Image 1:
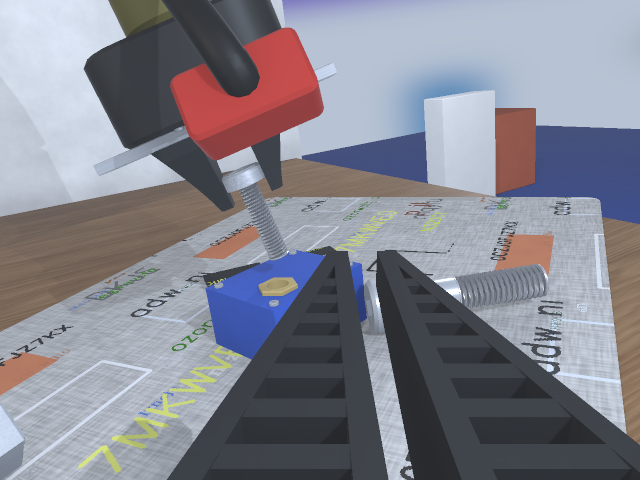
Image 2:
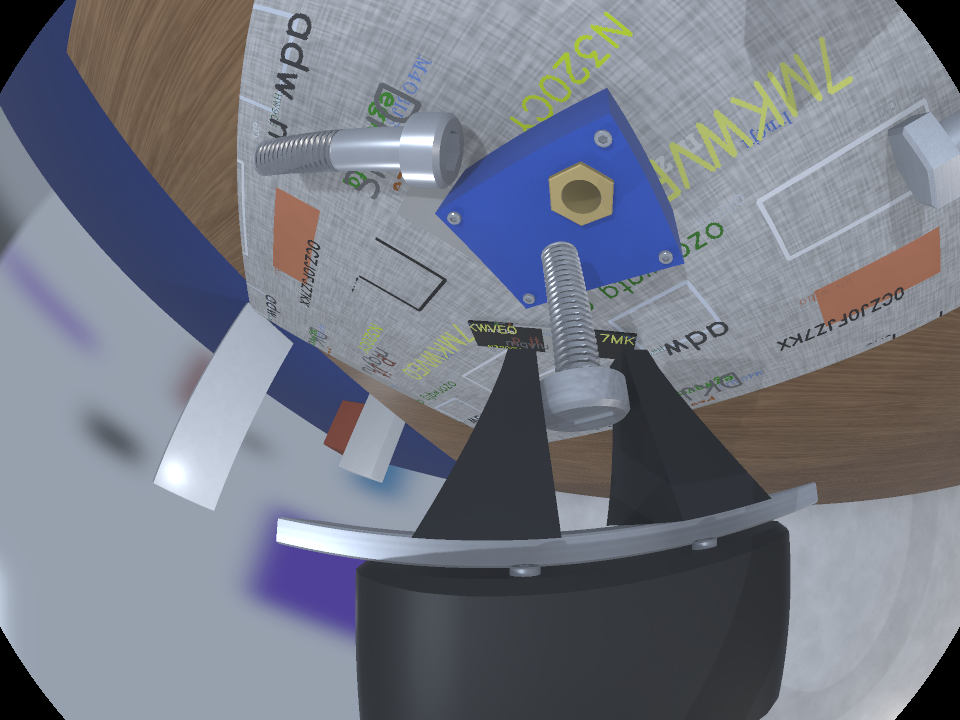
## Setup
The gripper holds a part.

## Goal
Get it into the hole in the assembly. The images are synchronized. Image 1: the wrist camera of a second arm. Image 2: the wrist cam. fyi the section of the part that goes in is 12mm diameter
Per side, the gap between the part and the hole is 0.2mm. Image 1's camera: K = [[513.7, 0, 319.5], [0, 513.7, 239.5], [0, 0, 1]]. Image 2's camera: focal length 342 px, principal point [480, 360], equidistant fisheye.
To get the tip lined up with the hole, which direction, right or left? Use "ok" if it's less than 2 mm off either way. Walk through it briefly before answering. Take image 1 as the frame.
Tip at [279, 255], hole at [277, 284]
Gap along the axis ≈ 10.4 mm
Pushed straight in, it lands at [282, 272]
Its miss has a component of 6.2 px right
Scale that way ≈ 1.79 px/mm
Offset = 6.2 / 1.79 = 3.5 mm
So: Left
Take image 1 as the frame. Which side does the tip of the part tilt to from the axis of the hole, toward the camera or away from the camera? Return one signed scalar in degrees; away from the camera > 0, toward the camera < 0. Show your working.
If it were straight, the part would be seen about 71° from end-on
It's seen about 75° from end-on
Its back end leans 75 - 71 = 4° away from the camera, so its tip points toward the camera
So: -4
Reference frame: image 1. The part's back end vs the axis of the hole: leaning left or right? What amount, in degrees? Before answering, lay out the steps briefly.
Tip at [279, 255]
50 mm back along its center line: [242, 175]
If it were straight, that would be at [266, 169]
The difference has a component of 25.0 px left
At about 1.86 px/mm, that's 25.0 / 1.86 = 13.4 mm
Its back end leans asin(13.4 / 50) = 16° that way, so its tip points right
So: Left, 16 deg
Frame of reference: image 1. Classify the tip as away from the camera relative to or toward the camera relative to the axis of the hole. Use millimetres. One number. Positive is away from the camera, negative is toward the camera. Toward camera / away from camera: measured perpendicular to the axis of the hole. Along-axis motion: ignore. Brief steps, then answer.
Image 1: tip at [279, 255], hole at [277, 284]
Image 2: tip at [559, 254], hole at [581, 197]
Let g be the gap along the axis, d the offset away from image 1's camera, and s the offset to the right in image 1
s ≈ 3.5 mm
In image 1 it looks 15.7 mm out along the axis: 0.93 g + 0.38 d = 15.7
In image 2 it looks 18.9 mm out along the axis: 0.51 g + 0.86 d - 0.05 s = 18.9
Solving: g = 10.3 mm, d = 16.1 mm
So: +16.1
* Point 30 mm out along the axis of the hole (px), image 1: [269, 232]
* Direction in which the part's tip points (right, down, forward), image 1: [0.38, 0.89, 0.26]
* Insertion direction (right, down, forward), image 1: [0.11, 0.94, 0.31]
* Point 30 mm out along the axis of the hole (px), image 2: [572, 258]
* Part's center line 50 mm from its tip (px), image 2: [582, 406]
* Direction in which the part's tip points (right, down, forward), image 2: [0.01, -0.89, 0.46]
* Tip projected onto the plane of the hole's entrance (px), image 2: [563, 234]
